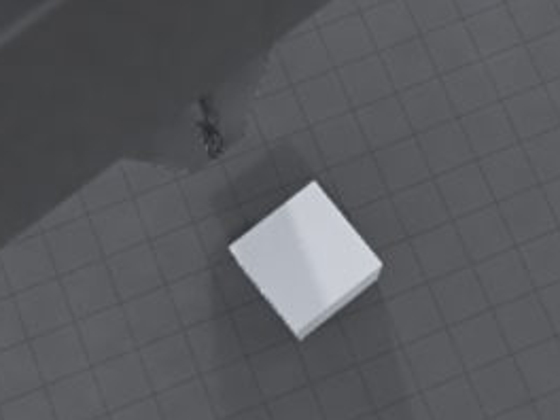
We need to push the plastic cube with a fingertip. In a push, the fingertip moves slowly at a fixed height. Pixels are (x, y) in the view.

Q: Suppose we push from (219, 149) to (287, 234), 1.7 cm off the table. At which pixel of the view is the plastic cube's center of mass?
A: (306, 263)

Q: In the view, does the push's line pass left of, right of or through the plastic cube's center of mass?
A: Through it

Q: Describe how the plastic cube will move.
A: It slides along with almost no turn.
